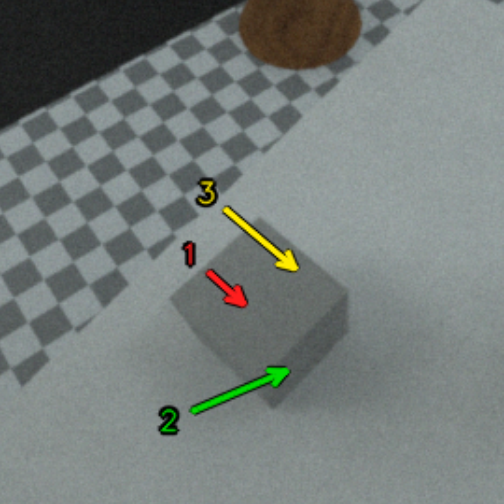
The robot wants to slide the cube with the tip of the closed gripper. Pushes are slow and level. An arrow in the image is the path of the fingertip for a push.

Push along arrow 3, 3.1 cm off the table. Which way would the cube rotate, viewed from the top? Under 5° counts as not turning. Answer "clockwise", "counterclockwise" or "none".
clockwise
